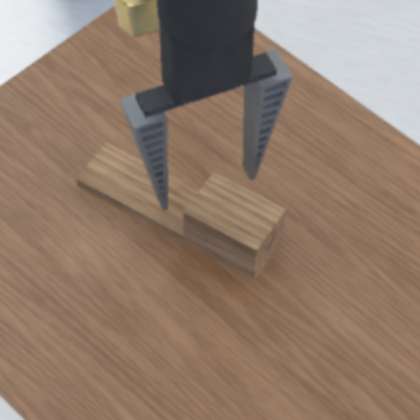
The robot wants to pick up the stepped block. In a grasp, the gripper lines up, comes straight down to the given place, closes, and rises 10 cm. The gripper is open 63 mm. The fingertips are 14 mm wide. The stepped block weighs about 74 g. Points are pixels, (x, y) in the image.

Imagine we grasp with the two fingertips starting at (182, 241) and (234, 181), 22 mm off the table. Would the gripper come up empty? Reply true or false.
false
